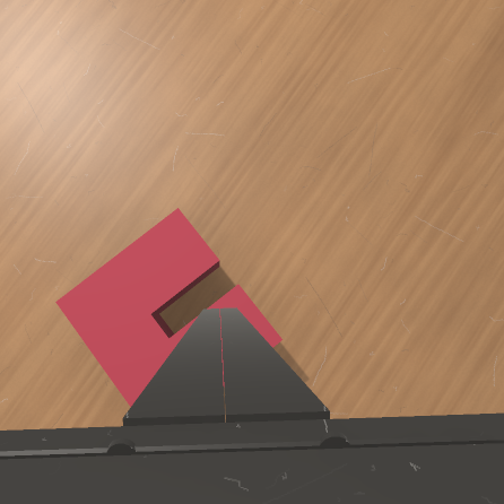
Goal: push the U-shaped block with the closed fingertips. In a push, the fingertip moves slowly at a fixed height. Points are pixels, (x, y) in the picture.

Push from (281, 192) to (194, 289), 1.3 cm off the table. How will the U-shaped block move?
It slides along with almost no turn.
